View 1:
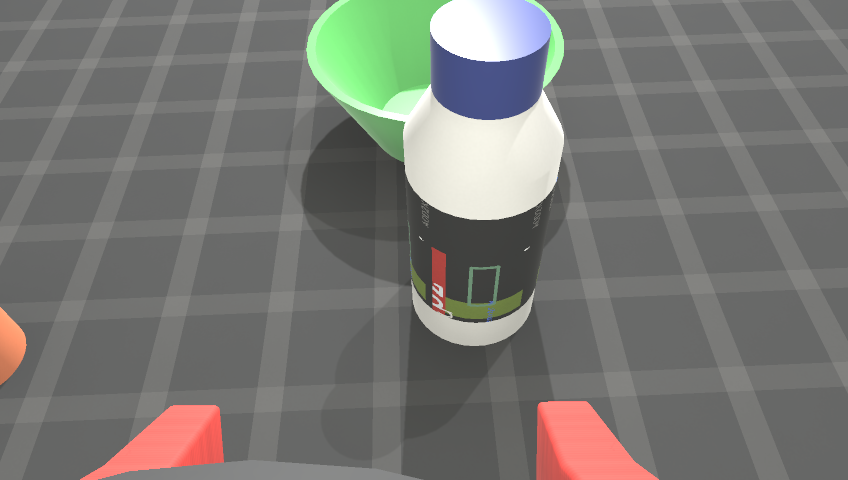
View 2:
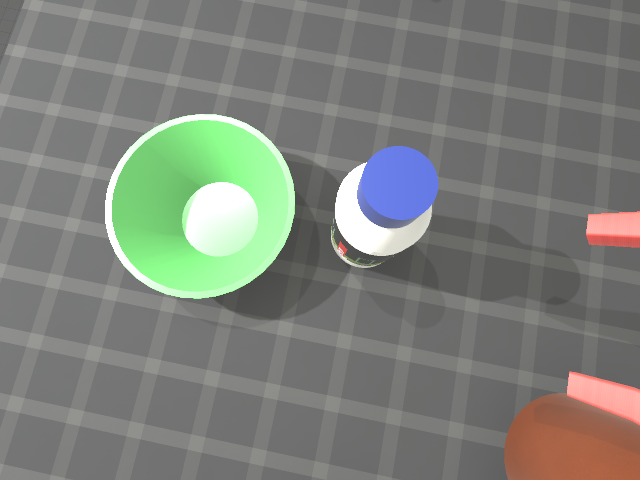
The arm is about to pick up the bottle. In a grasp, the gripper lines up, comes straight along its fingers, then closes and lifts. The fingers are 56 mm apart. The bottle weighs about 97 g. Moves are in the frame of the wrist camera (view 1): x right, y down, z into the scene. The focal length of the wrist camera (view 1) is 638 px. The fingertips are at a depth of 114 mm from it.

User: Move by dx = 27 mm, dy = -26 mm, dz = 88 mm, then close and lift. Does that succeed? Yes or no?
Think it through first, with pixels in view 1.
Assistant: Open fingertips: (395, 275) and (572, 272)
Their height above the table: 29 mm
Way in: clear.
The fingers overlap it by 19 mm from their tips.
Width at the pads: 39 mm
Once gripped, the pads press on it about 25° from head-on.
Weight: about 97 g
Center of mass: (478, 204)
The pads can hold that.
Answer: Yes

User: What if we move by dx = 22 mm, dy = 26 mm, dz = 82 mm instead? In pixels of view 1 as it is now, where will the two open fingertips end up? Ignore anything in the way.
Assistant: (378, 446) and (561, 444)
